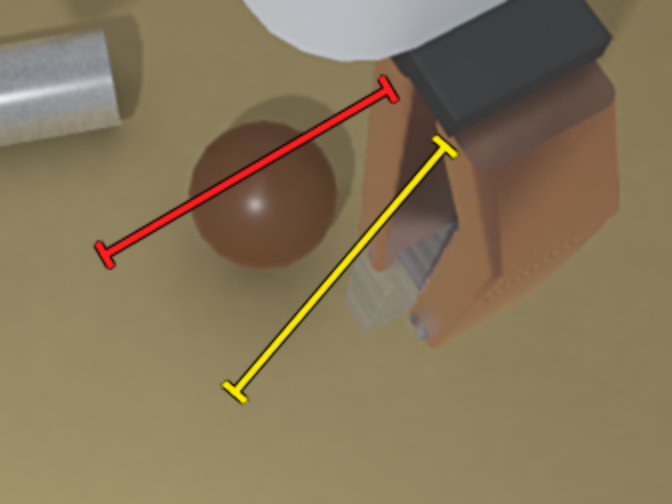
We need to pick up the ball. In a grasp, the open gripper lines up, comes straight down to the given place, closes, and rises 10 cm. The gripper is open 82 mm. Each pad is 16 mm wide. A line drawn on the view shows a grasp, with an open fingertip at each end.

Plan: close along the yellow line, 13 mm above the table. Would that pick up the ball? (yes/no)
no
